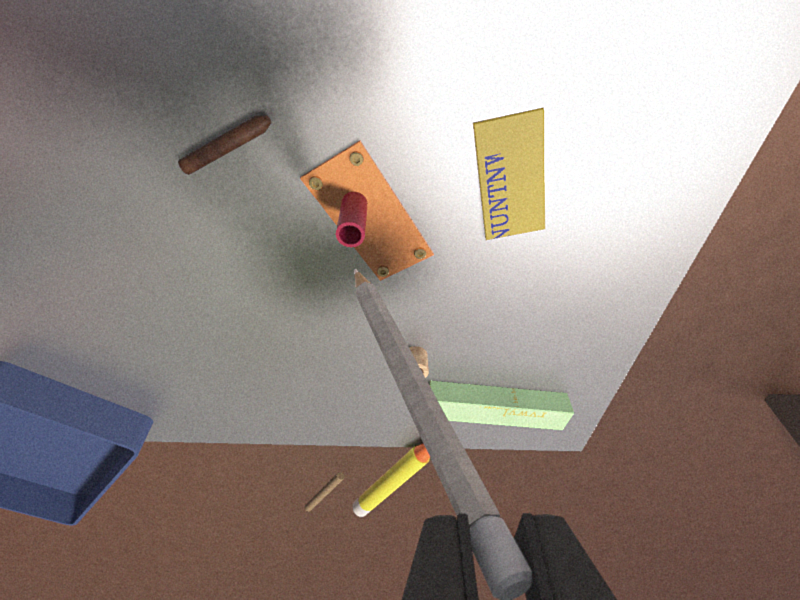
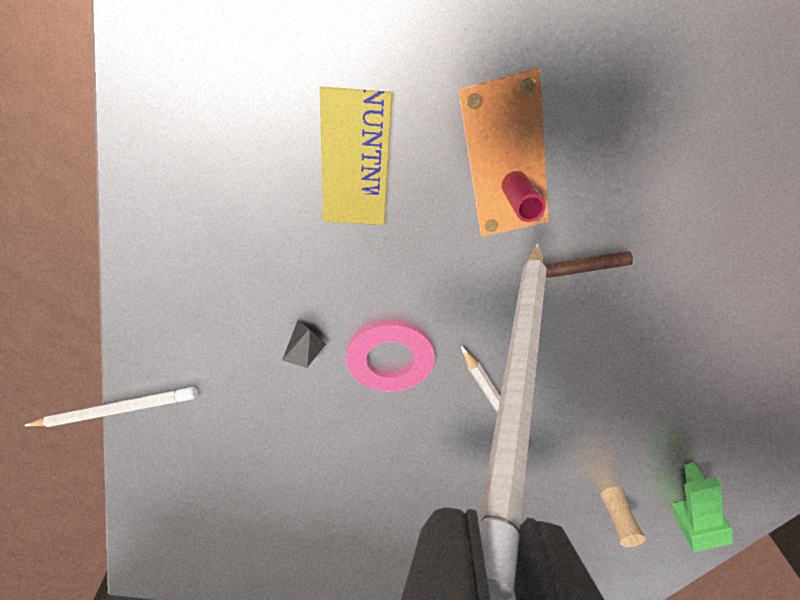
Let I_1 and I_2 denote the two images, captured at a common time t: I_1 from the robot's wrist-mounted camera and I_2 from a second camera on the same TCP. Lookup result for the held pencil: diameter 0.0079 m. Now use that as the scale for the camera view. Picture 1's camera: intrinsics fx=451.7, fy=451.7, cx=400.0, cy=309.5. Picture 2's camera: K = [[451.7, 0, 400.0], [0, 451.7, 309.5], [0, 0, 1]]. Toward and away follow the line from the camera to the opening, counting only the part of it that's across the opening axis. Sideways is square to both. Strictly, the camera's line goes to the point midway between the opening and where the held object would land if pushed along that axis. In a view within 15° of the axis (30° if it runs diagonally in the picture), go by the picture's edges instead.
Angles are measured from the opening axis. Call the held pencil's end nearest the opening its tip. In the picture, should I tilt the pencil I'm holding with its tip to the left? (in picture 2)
Yes
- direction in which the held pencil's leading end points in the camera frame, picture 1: [-0.30, -0.52, 0.80]
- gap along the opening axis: 29.8 mm
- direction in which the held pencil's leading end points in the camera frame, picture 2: [0.30, -0.60, 0.74]
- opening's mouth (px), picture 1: x=350, y=235
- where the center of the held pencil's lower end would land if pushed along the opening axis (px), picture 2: x=518, y=211
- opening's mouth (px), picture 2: x=530, y=208
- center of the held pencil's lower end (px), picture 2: x=537, y=244
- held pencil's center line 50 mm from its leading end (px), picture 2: x=526, y=327
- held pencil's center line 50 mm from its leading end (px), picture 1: x=391, y=343
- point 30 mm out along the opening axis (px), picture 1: x=344, y=275
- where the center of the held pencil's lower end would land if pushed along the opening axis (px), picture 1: x=359, y=229

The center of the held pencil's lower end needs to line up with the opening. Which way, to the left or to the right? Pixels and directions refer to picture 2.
right
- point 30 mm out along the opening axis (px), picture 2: x=551, y=240
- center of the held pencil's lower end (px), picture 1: x=354, y=269

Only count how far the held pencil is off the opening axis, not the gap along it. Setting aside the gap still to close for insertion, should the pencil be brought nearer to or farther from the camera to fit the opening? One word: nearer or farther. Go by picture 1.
farther

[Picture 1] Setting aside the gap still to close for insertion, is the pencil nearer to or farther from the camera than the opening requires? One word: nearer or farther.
nearer
